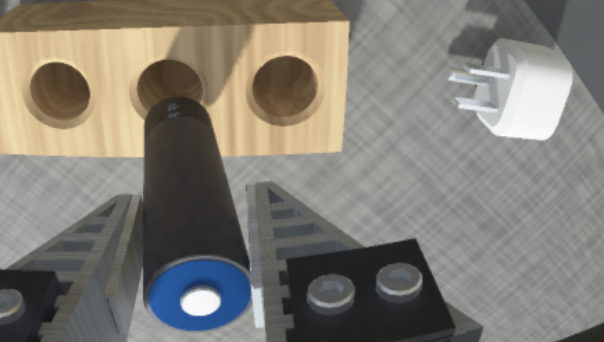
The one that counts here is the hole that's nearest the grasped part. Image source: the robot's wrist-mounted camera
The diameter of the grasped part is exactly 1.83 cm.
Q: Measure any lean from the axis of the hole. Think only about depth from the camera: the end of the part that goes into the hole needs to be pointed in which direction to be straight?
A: Toward the camera
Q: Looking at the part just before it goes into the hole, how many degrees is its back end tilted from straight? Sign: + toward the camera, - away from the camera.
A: +3.0°
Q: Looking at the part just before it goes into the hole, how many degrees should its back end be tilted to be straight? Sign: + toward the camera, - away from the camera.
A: -3.0°
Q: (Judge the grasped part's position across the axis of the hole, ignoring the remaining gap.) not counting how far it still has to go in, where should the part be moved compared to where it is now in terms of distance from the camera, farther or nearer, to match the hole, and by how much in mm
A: nearer, 4.9 mm
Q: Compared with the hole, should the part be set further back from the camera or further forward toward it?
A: Further forward
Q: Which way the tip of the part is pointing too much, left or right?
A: It points too much to the left.
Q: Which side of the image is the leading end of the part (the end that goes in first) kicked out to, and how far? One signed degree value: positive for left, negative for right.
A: 7.5°
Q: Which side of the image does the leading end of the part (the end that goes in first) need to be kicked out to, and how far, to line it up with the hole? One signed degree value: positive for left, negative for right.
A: -7.5°
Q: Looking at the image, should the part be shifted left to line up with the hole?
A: Yes
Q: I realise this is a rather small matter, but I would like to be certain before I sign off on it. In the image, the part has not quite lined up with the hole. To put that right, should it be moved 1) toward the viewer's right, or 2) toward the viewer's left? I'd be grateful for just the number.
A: 2
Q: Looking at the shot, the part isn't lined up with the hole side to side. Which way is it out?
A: Right
